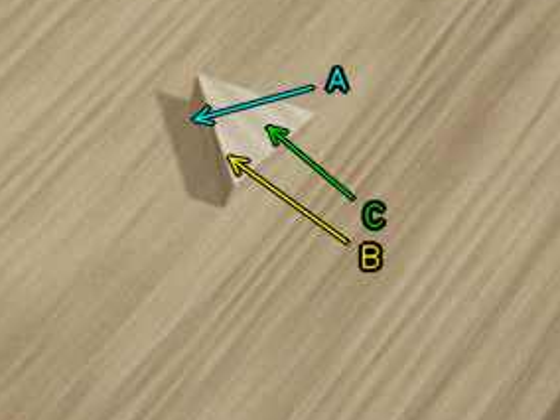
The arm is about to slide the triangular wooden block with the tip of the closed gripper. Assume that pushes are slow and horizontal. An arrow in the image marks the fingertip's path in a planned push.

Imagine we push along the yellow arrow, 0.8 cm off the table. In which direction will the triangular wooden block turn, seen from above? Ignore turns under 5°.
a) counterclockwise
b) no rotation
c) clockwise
c
